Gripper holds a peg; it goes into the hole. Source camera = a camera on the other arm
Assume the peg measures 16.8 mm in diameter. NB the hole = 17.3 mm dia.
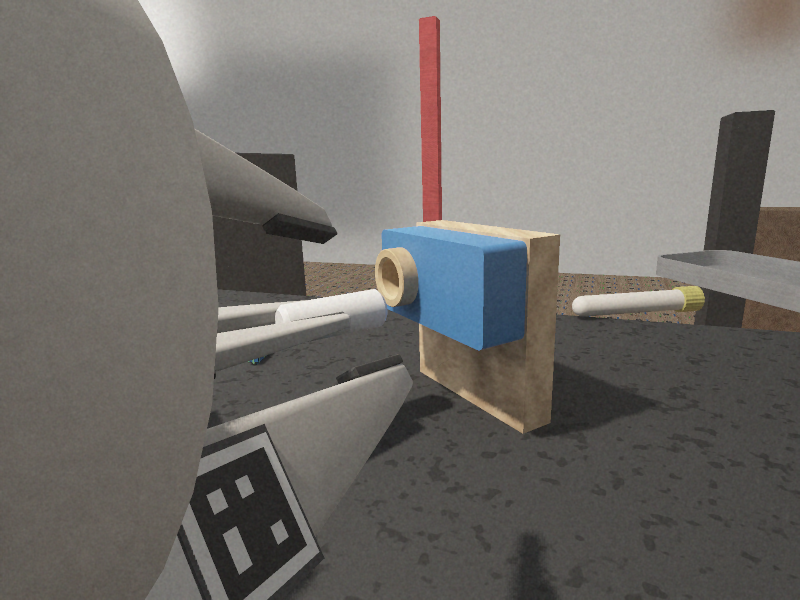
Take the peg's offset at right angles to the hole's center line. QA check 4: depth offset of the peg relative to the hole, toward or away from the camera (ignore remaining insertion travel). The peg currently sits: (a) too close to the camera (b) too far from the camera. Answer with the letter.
a
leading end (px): (380, 307)
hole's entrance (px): (388, 278)
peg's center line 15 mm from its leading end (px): (349, 313)
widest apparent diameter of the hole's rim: 37 px
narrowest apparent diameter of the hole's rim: 17 px
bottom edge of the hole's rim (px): (391, 296)
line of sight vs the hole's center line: 62 degrees
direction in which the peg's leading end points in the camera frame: [0.86, -0.16, 0.49]
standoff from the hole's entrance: 9.6 mm
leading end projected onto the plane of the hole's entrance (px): (399, 303)
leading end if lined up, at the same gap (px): (369, 281)
